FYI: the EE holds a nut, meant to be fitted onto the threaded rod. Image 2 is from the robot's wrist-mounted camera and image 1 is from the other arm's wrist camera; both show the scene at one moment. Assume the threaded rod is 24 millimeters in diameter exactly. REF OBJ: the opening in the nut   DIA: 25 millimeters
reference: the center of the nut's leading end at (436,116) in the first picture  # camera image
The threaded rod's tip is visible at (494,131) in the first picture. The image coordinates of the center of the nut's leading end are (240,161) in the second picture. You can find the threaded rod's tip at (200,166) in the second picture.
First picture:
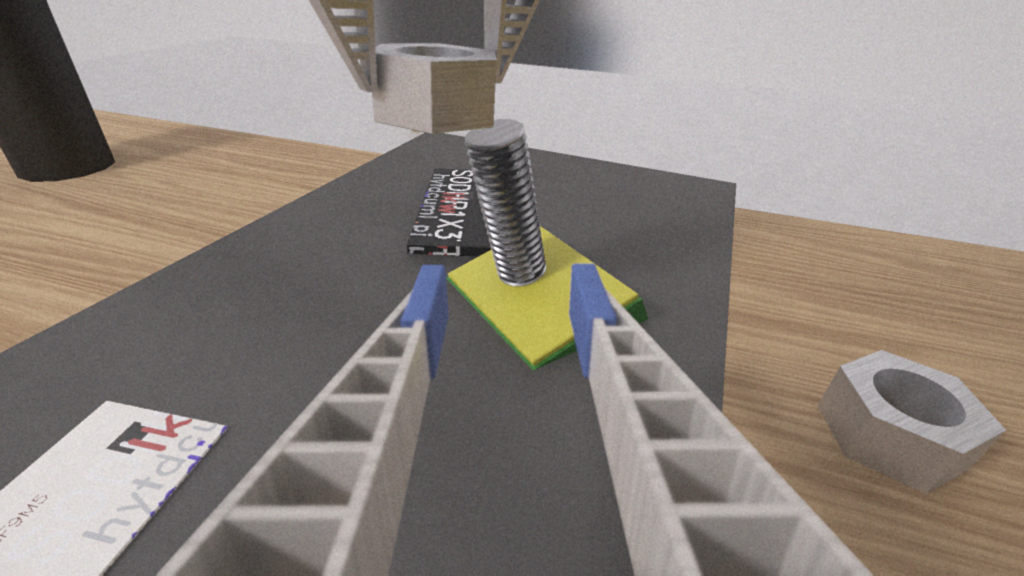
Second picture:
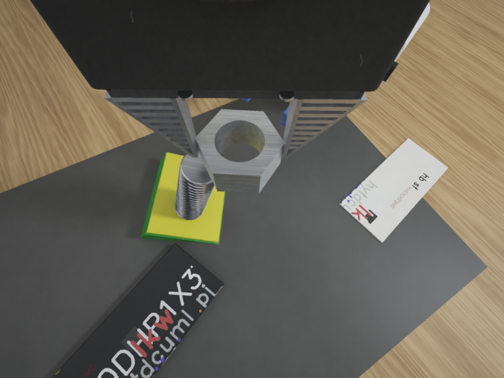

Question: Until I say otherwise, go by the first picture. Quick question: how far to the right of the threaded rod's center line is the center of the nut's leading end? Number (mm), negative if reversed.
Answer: -18.9
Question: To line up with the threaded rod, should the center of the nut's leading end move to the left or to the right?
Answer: right
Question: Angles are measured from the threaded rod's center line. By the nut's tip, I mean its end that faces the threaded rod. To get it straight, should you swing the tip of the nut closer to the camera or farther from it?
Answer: farther
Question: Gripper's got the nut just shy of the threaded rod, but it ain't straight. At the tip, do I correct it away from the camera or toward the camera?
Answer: Away
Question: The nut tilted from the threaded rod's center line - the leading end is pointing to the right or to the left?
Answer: left
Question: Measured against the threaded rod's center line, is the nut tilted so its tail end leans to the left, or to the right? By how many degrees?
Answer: right, 15°
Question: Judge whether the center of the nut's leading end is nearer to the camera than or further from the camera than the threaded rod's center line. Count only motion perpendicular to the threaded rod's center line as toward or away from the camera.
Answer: nearer
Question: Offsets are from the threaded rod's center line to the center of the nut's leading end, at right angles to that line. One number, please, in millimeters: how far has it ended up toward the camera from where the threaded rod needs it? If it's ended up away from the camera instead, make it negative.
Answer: +8.9 mm
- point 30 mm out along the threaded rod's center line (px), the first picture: (477,47)
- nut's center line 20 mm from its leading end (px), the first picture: (435,52)
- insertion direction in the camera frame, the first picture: [0.17, 0.73, 0.66]
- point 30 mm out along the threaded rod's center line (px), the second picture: (208,137)
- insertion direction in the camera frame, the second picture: [-0.30, 0.40, 0.86]
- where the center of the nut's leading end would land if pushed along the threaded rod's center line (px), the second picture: (234,173)
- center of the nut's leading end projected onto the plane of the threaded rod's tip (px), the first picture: (447,153)
